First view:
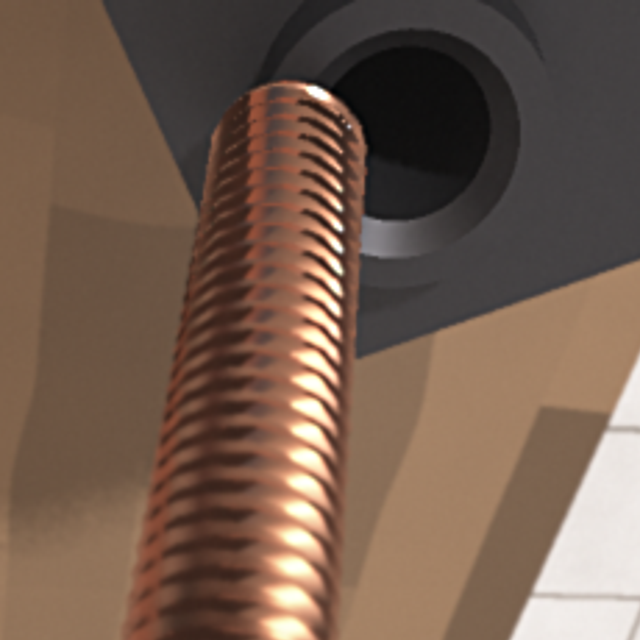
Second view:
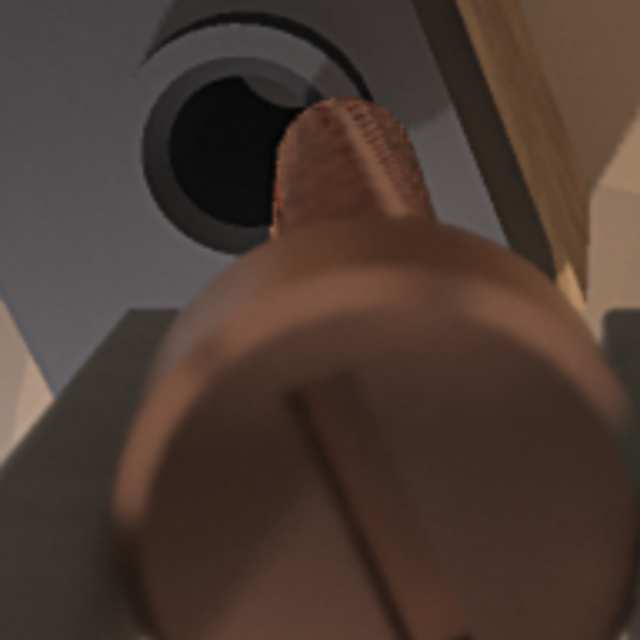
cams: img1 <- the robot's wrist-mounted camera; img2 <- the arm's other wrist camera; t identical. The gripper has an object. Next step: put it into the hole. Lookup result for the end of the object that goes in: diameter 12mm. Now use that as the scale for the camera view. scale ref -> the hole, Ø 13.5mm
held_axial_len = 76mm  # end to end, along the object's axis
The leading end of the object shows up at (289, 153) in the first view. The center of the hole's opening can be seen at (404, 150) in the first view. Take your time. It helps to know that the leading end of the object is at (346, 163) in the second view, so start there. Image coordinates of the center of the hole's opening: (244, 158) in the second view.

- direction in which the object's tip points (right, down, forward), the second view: [-0.09, -0.31, 0.95]
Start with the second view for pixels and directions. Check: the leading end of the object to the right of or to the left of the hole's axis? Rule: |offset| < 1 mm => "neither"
right
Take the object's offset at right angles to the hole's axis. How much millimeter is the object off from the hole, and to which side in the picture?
8.3 mm to the right
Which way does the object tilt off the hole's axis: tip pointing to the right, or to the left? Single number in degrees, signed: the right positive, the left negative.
-3
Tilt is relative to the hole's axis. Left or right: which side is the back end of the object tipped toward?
Right
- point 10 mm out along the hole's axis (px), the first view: (414, 217)
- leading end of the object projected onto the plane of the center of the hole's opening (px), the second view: (347, 161)
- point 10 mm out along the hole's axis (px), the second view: (229, 192)
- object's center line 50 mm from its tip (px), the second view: (367, 346)
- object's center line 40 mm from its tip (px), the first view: (244, 522)
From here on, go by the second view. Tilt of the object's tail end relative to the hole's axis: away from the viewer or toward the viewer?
toward
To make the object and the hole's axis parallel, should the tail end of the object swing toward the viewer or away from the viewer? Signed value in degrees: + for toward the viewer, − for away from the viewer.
-5
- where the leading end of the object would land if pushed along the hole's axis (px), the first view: (289, 149)
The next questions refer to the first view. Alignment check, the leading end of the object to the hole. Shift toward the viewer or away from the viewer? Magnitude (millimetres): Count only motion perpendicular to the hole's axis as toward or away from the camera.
away, 1.5 mm
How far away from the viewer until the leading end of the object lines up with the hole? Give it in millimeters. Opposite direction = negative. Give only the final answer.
1.5
